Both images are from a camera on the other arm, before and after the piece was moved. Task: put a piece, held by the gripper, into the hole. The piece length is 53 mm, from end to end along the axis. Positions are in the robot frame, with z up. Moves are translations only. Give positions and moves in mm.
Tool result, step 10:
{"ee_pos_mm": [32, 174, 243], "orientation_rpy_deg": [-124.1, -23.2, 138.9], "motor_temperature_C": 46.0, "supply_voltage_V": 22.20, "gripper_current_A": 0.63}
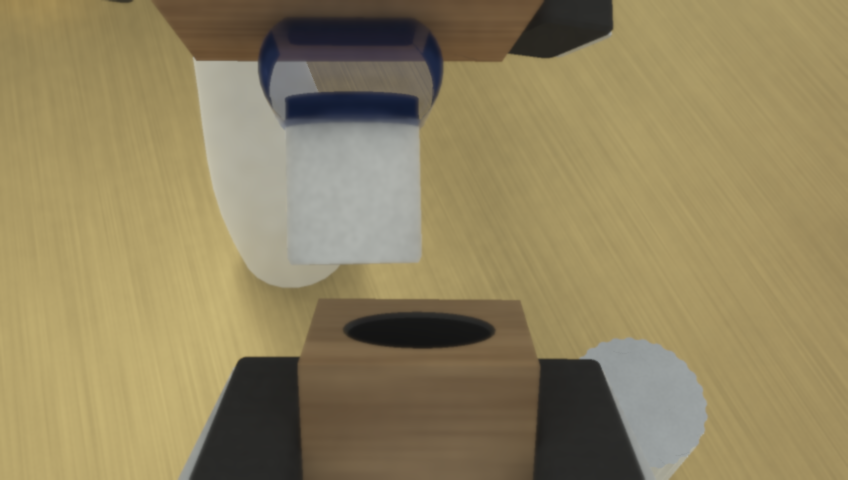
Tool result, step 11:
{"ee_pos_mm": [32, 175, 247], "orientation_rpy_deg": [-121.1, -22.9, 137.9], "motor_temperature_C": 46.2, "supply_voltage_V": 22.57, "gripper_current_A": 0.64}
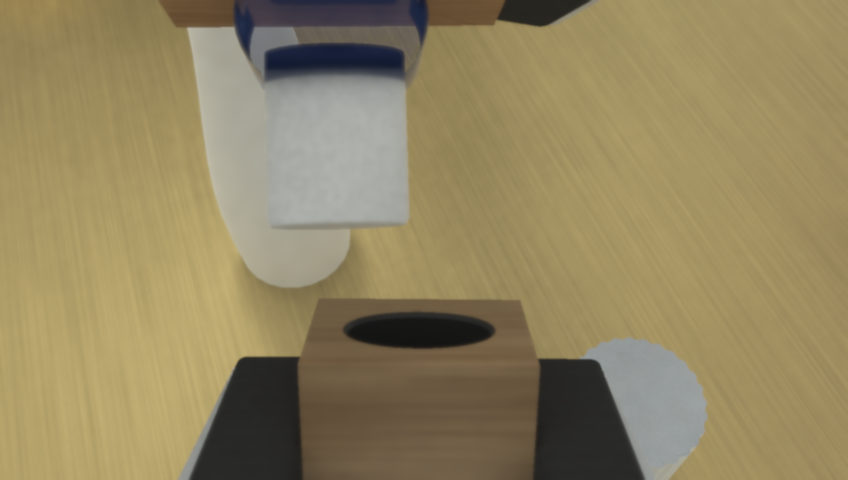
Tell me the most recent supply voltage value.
22.57 V
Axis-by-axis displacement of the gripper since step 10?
[0, 1, 4]
